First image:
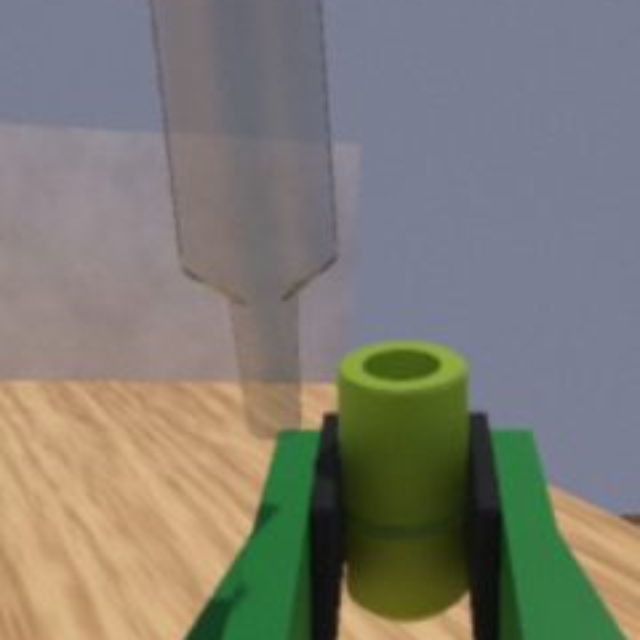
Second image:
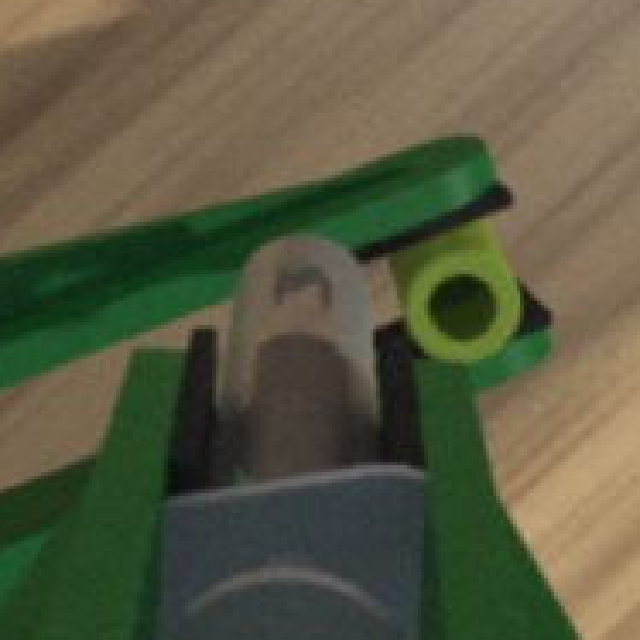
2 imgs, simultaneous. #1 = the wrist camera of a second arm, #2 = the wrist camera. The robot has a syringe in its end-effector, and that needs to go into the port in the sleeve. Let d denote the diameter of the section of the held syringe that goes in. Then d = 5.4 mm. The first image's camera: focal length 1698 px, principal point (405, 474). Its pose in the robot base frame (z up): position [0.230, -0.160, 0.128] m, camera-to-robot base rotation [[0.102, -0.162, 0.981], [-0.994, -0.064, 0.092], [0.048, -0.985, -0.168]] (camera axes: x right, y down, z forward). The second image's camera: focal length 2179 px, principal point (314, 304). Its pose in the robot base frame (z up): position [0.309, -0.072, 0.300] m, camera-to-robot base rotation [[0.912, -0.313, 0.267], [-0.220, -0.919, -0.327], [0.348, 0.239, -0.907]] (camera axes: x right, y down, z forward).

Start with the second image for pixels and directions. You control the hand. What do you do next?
Swing the syringe's back end 3° right, pivoting on its tip. Move the syringe 14 mm right and 9 mm away from the camera. Then slide it straight in.
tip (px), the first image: (274, 427)
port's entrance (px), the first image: (401, 364)
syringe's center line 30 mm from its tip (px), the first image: (241, 63)
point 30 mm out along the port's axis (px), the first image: (392, 20)
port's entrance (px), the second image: (462, 308)
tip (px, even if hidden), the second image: (304, 256)
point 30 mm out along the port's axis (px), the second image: (499, 411)
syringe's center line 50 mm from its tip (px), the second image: (296, 433)
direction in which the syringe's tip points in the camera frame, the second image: [0.01, -0.29, 0.96]
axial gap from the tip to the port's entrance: 0 mm
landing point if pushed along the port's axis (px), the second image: (304, 255)
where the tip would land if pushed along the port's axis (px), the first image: (274, 430)
